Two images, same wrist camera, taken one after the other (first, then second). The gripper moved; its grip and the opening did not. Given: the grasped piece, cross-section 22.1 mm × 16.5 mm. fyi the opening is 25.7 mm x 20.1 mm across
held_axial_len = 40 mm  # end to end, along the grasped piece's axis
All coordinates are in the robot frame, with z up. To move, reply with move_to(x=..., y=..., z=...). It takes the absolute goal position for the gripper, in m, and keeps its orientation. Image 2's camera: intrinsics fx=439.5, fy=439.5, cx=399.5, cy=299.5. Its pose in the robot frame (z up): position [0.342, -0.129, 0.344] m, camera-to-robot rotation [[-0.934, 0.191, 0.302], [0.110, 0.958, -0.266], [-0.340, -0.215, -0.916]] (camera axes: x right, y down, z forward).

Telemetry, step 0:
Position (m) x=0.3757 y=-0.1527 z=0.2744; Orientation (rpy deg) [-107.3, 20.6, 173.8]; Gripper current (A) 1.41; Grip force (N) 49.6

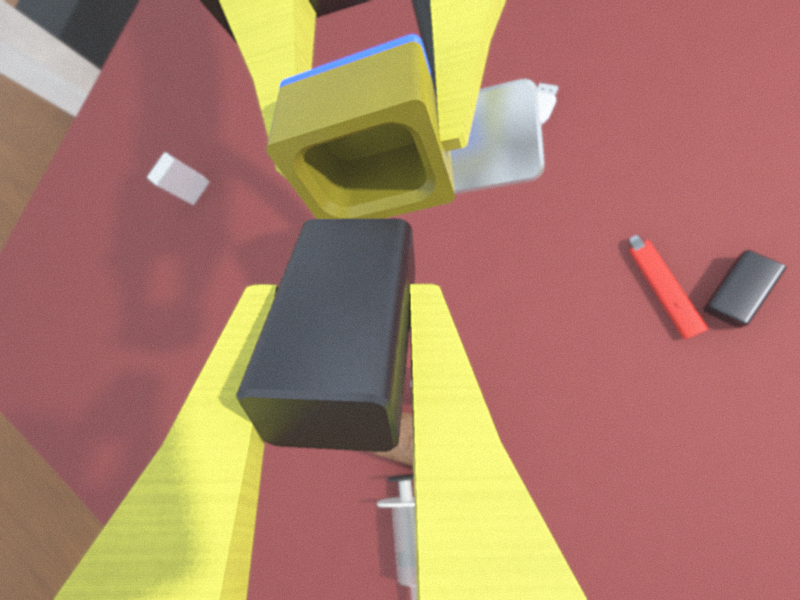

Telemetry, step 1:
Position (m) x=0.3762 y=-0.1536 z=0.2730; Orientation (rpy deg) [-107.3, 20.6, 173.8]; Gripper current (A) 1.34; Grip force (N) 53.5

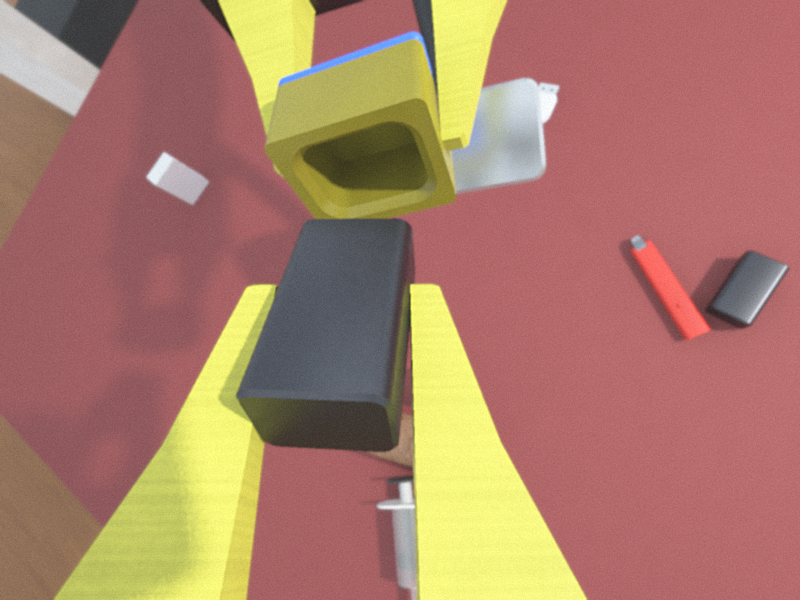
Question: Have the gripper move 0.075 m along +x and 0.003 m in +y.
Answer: move_to(x=0.4512, y=-0.1506, z=0.2730)

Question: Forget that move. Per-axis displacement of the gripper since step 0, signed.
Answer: x=0.0005 y=-0.0009 z=-0.0014
